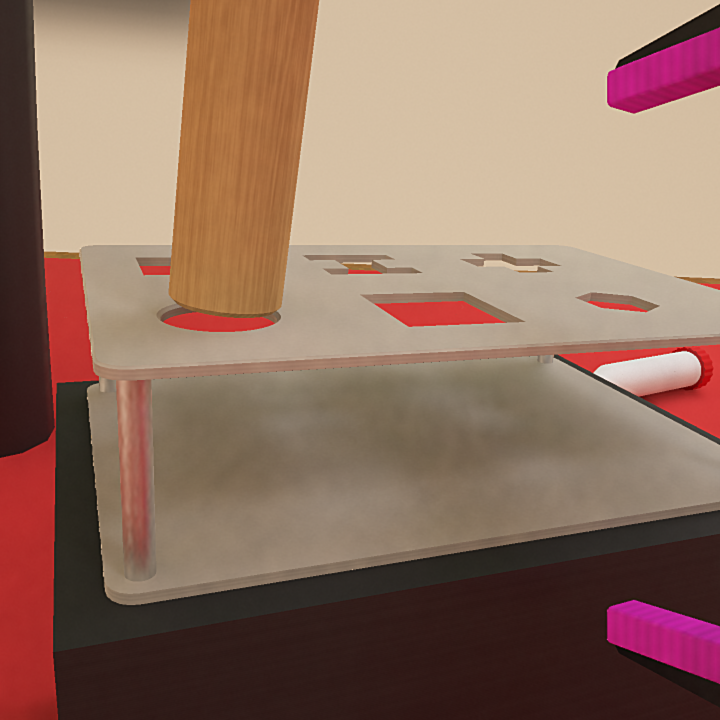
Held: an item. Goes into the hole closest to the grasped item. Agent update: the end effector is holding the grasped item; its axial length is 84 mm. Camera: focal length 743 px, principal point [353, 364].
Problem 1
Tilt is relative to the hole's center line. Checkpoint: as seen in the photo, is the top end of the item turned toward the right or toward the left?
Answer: right
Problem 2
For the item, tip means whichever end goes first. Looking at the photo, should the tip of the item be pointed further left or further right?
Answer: It should be pointed further right.
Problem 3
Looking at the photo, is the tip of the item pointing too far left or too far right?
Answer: It's pointing too far left.
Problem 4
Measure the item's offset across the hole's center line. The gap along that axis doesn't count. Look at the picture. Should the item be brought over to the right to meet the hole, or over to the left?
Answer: left
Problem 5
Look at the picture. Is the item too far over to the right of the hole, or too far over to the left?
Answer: right
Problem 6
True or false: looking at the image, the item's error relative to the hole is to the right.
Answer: True
